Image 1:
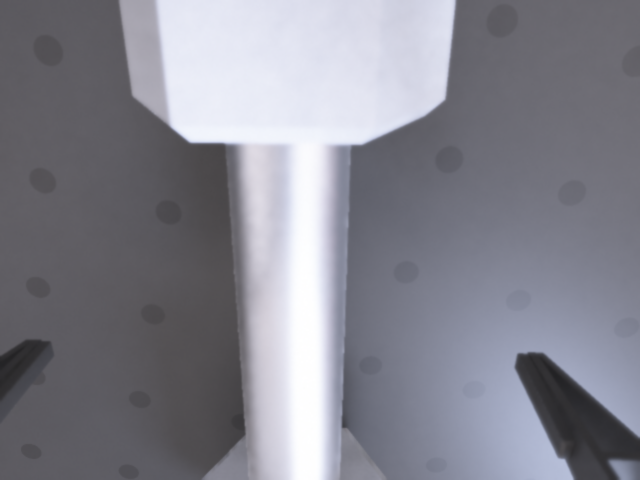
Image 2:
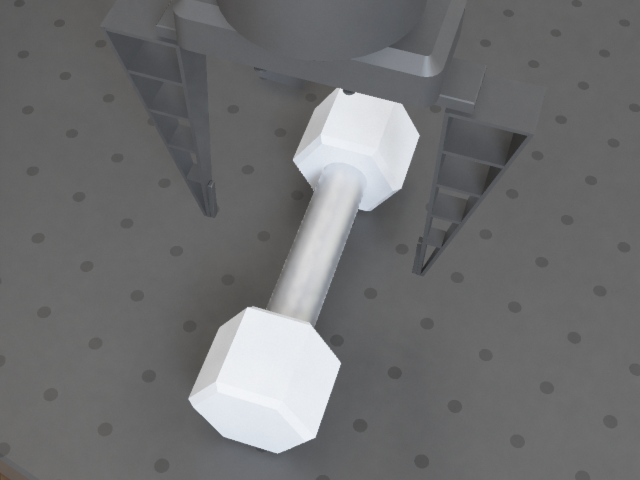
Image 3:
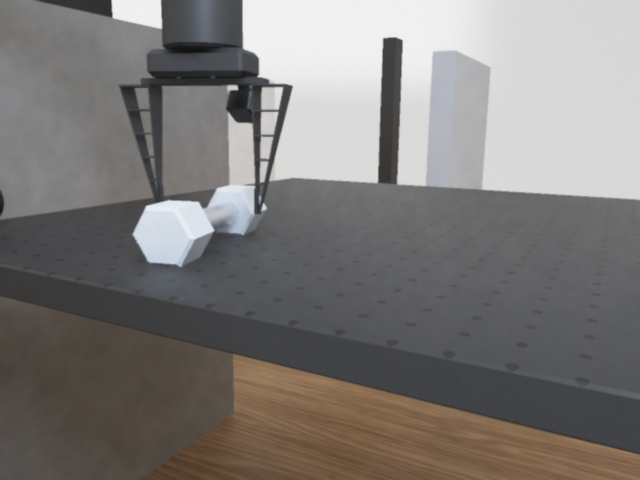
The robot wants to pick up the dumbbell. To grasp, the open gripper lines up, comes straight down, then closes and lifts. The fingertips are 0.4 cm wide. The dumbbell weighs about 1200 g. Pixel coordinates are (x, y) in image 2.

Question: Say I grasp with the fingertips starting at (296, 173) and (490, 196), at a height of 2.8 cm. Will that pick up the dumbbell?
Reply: No.
